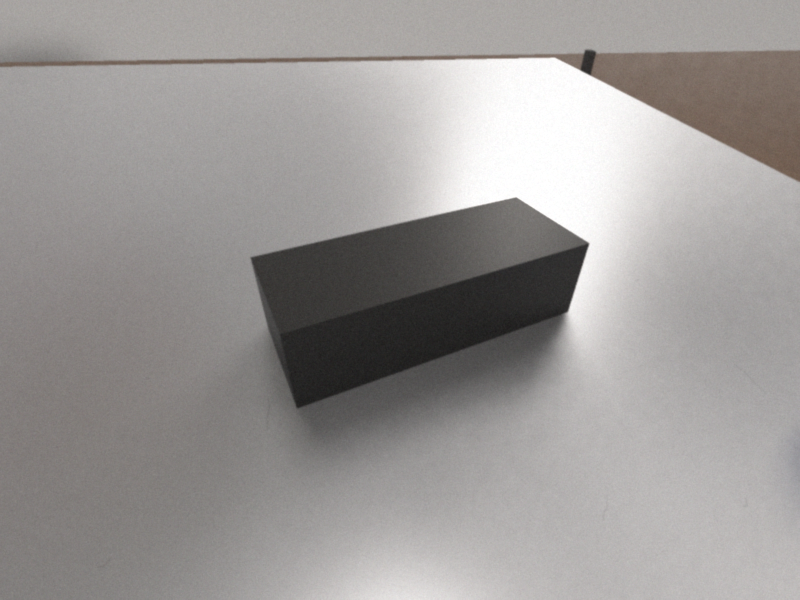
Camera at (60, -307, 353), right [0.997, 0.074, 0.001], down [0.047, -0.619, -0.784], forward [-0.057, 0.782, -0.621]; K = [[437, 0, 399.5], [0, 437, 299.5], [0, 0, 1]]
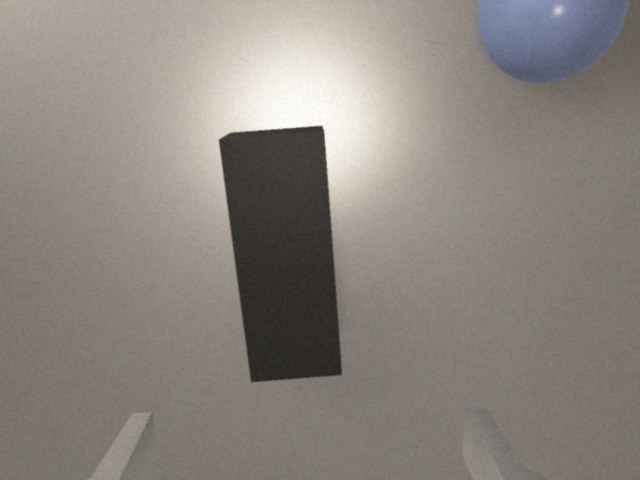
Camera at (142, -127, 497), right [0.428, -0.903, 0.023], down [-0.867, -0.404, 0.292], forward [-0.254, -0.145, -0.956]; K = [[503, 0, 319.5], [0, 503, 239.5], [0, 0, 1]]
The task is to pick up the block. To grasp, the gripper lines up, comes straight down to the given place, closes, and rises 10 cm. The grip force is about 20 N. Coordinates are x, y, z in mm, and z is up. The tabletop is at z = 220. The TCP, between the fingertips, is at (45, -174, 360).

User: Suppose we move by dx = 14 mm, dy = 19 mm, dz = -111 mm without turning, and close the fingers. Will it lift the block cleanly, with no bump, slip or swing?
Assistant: Yes.

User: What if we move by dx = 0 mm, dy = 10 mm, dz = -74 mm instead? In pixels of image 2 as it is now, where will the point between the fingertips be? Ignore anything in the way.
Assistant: (291, 320)

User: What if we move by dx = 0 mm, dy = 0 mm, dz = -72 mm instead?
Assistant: (309, 330)

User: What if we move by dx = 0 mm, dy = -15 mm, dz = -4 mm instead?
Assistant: (350, 440)
